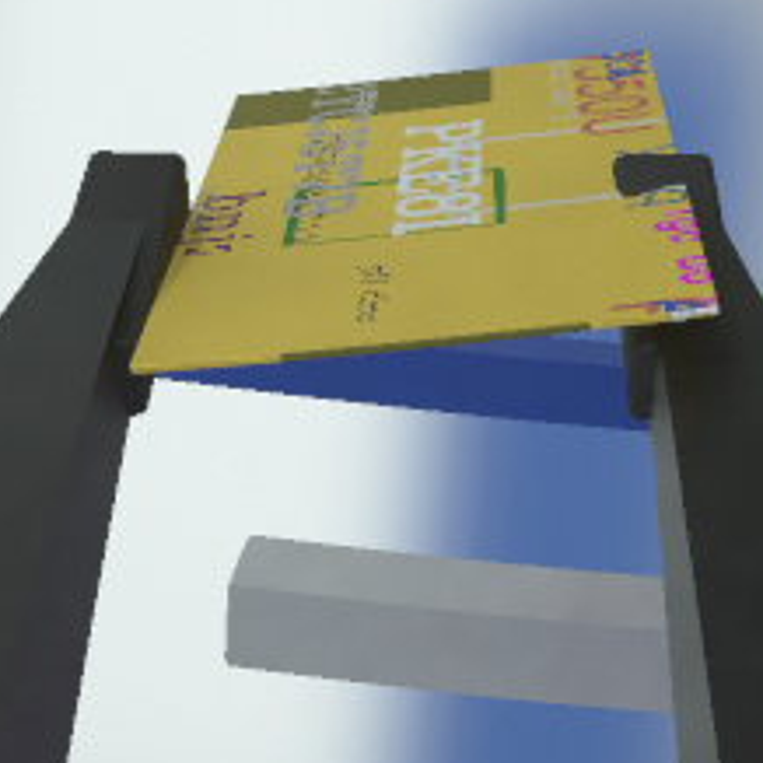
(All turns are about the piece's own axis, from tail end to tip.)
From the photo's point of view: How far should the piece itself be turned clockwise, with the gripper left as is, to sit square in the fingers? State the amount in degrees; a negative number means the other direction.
6.7
